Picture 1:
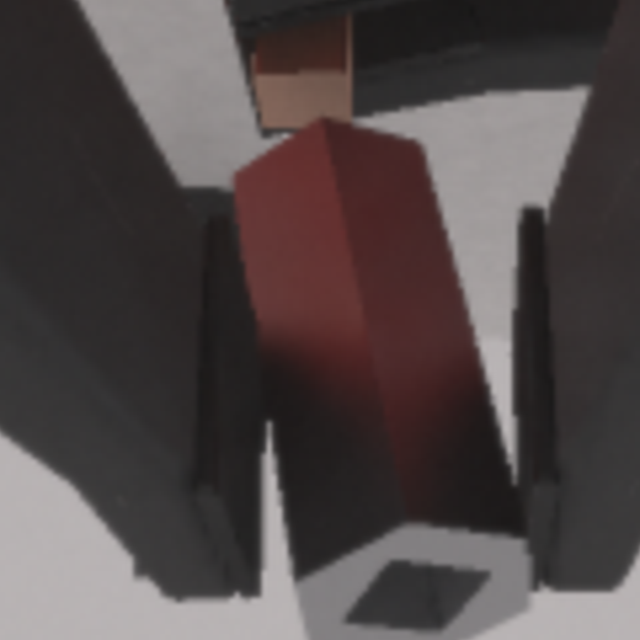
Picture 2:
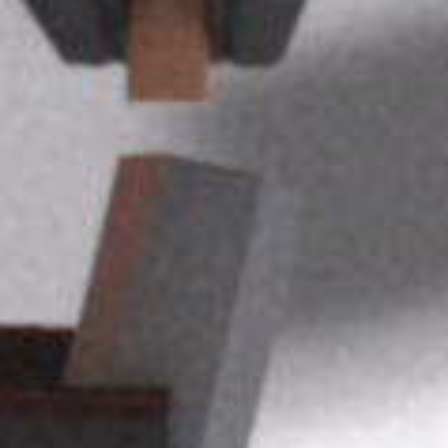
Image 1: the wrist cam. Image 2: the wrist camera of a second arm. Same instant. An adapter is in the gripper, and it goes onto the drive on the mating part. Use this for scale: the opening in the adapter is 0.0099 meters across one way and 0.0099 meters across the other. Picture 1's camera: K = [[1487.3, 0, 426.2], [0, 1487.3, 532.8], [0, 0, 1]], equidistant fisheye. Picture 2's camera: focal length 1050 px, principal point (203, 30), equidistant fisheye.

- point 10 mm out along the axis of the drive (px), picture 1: (301, 180)
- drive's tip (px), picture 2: (169, 103)
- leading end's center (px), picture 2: (212, 175)
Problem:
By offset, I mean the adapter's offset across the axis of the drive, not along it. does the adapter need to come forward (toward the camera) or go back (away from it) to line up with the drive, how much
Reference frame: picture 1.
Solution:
forward, 4.9 mm
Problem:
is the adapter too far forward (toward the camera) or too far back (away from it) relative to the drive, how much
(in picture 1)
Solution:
too far back, 4.9 mm
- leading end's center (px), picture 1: (332, 195)
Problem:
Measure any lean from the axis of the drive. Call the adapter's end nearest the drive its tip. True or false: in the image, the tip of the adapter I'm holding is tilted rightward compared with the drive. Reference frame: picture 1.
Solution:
False
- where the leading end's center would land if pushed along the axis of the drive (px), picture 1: (333, 129)
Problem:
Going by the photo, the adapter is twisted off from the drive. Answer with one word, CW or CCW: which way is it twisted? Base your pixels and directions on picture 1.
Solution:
CW
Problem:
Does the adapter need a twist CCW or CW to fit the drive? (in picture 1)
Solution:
It needs a 29.7° twist CCW.
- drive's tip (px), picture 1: (303, 101)
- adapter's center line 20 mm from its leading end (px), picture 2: (173, 341)
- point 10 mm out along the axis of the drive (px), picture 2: (168, 186)
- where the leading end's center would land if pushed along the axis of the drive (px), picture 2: (212, 102)
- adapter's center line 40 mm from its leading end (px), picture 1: (397, 508)
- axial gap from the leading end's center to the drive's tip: 8.5 mm
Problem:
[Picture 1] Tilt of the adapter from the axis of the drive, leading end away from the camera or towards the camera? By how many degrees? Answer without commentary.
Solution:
away, 14.1°
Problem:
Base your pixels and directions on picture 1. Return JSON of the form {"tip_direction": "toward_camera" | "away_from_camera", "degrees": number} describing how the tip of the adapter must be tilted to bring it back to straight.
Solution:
{"tip_direction": "toward_camera", "degrees": 14.1}
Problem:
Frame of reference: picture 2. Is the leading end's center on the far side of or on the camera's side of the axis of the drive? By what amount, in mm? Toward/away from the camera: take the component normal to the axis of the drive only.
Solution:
camera's side, 2.8 mm
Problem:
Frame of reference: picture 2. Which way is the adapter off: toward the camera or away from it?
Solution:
Toward the camera, 2.8 mm.
